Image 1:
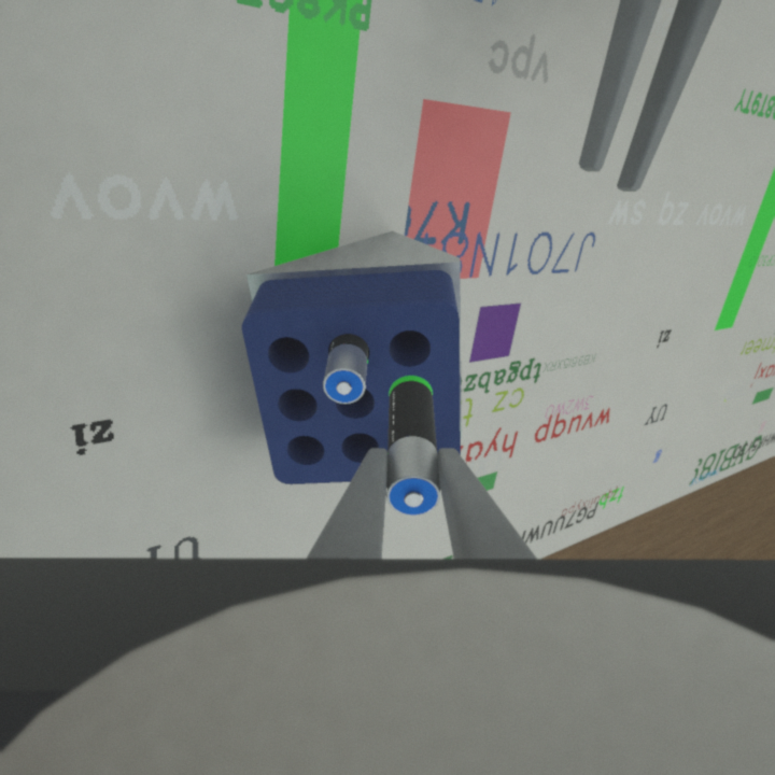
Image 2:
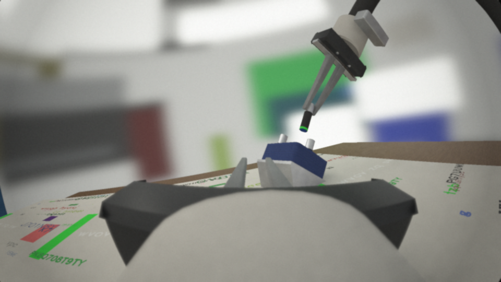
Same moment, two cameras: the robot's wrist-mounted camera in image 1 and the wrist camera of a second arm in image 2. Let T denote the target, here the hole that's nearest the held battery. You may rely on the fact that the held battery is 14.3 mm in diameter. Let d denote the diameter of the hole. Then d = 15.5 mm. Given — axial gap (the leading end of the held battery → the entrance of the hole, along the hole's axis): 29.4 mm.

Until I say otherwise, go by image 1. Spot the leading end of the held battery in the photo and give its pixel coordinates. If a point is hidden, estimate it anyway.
(410, 393)
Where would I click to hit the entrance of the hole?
(409, 348)
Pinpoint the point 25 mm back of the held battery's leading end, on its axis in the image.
(412, 439)
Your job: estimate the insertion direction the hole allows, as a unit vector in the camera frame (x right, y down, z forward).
[0.01, -0.54, 0.84]
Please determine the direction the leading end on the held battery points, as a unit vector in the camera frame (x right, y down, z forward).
[0.01, -0.54, 0.84]
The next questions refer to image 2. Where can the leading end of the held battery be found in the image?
(303, 130)
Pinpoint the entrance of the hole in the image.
(298, 147)
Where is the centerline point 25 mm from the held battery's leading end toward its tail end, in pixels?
(307, 117)
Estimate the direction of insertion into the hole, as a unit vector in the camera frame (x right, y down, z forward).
[-0.37, 0.89, -0.25]
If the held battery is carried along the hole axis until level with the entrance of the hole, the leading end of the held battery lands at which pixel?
(297, 147)
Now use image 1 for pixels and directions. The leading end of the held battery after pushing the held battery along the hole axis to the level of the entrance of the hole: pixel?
(409, 349)
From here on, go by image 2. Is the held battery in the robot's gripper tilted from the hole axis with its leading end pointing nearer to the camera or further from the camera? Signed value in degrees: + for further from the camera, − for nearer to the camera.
0.1
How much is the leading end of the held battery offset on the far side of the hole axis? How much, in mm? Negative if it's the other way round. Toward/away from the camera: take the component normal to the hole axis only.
0
